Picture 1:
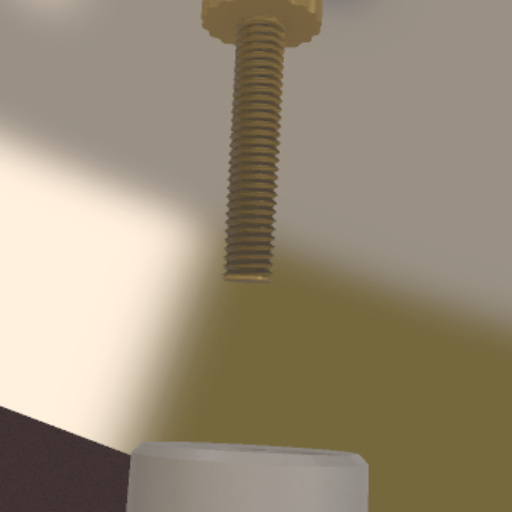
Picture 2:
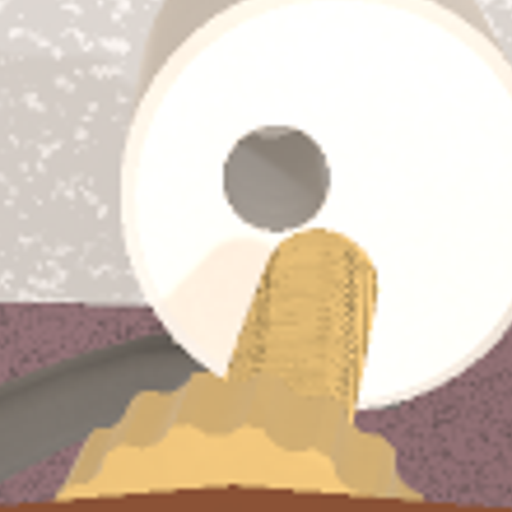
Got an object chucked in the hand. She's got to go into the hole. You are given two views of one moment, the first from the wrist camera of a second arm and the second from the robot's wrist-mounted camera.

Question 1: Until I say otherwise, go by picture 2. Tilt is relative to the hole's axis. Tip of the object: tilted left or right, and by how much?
Right by 8°
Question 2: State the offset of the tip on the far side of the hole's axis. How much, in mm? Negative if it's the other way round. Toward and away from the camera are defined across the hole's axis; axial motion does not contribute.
+0.4
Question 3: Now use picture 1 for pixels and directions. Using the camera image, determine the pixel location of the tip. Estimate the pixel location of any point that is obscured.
(247, 281)
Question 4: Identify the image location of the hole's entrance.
(237, 448)
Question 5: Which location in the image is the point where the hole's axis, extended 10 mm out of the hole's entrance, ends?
(240, 376)
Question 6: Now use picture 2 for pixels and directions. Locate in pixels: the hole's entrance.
(276, 178)
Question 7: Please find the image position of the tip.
(320, 283)
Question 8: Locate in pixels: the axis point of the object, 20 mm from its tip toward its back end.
(288, 398)
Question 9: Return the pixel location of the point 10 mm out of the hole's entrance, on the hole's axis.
(279, 216)
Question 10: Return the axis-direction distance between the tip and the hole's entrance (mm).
24.7
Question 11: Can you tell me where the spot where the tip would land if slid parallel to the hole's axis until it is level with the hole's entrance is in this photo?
(307, 180)
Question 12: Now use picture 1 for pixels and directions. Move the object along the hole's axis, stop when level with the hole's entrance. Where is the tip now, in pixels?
(238, 447)
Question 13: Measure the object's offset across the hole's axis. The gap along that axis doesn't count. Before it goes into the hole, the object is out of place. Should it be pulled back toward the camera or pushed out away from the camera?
Pulled back
